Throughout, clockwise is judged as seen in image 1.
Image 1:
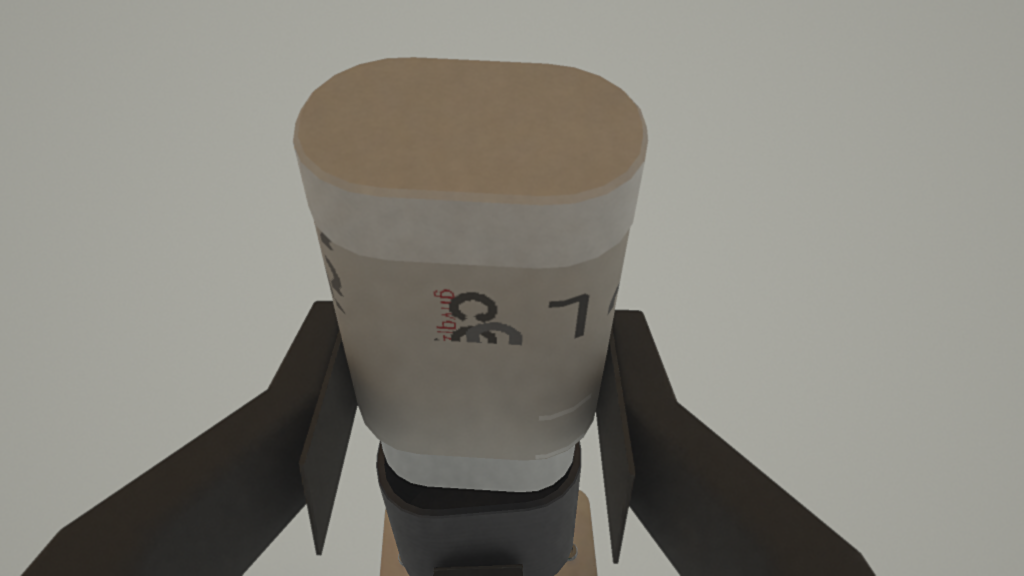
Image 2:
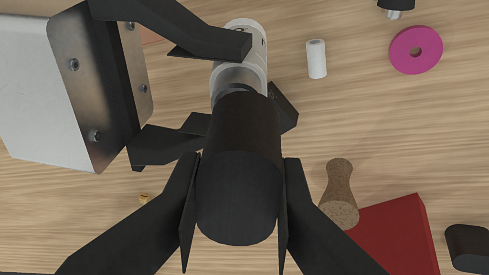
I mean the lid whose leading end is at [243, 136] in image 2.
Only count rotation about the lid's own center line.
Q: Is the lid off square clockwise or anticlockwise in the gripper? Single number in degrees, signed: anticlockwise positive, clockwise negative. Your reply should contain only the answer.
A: 3.1
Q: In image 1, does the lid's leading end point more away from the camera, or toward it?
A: Toward
